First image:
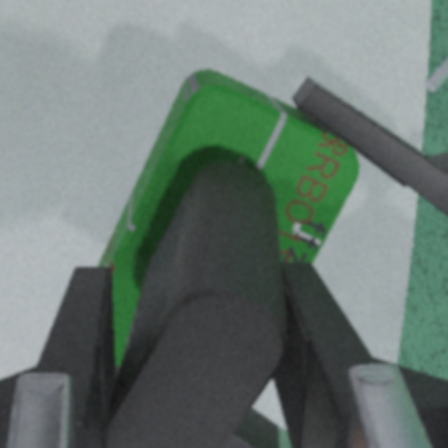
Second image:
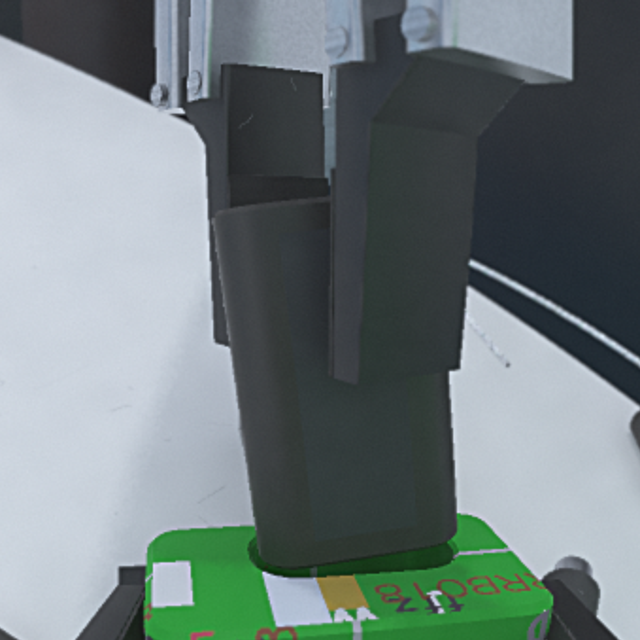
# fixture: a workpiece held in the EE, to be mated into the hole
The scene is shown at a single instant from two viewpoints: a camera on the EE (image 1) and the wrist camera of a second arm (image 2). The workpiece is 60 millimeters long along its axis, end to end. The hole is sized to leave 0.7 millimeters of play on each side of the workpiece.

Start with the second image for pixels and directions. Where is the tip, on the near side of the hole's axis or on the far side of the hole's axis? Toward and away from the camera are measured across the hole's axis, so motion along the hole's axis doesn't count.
Near side

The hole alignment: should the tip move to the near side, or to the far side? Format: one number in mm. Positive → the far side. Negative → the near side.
2
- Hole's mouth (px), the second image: (353, 547)
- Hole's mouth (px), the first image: (199, 230)
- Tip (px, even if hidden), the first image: (209, 237)

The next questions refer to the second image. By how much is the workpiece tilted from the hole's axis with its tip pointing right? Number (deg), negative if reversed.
7.1
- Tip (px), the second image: (358, 541)
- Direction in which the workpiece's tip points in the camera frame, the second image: [0.13, 0.94, 0.33]

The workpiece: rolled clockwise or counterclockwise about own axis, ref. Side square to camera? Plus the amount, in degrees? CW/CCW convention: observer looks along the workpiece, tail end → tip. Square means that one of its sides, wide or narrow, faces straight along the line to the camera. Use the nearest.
Counterclockwise, 9.7 degrees

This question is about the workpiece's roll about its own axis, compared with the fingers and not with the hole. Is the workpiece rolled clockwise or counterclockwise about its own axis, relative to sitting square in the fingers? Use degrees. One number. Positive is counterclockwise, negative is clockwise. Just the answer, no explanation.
-27.1

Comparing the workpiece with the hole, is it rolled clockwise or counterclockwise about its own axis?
Clockwise

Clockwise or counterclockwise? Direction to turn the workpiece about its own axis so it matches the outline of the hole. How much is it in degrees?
Counterclockwise, 1.7 degrees
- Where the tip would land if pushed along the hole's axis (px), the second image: (357, 552)
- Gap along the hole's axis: 2 mm
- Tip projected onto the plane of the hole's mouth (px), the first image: (208, 234)

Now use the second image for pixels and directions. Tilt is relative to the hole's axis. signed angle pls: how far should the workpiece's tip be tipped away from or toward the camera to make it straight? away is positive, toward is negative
+2.3°
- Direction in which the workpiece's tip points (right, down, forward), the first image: [0.14, -0.35, 0.93]
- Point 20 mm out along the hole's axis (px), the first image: (205, 264)
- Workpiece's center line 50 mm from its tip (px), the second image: (328, 257)
